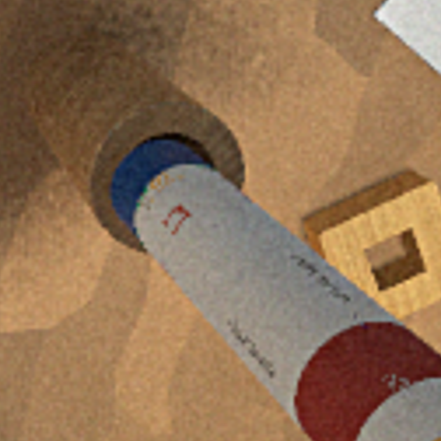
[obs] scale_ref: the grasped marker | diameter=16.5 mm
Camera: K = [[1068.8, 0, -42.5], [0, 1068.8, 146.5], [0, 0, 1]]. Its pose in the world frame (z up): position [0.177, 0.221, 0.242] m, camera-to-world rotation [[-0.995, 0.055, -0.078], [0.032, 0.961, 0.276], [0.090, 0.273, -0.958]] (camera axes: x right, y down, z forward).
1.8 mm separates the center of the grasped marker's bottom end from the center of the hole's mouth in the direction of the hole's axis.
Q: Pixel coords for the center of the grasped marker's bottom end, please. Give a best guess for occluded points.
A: (155, 184)
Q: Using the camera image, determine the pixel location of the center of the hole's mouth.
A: (167, 180)
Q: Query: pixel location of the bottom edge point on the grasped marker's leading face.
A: (152, 224)
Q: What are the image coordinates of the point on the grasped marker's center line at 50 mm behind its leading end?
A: (295, 321)
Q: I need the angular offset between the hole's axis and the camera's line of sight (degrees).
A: 24°
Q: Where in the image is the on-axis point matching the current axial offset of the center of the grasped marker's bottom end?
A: (170, 184)
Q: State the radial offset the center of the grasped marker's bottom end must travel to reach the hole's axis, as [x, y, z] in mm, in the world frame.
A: [-2.7, 0.1, 0.0]
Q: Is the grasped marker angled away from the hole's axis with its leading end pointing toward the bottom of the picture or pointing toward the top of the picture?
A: Up
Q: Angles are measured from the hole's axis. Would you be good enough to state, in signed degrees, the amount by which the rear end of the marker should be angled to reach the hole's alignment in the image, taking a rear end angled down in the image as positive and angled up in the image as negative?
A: -3°
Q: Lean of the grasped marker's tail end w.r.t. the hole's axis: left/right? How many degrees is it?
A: Right, 5°
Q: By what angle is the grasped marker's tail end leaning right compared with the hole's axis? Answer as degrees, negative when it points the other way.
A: 5
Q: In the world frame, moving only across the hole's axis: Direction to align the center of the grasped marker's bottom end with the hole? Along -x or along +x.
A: -x
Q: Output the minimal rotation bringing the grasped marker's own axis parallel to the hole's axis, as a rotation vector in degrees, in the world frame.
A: [3, 5, 0]
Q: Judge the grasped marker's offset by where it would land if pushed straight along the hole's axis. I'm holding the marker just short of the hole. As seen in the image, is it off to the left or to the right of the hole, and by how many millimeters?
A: To the left, 2.7 mm
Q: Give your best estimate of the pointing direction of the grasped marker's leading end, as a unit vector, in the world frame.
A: [0.09, -0.05, -0.99]
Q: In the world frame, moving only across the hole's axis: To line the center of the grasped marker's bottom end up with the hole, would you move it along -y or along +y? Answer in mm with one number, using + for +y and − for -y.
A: 0.1
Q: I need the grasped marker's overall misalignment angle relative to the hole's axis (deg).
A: 6°
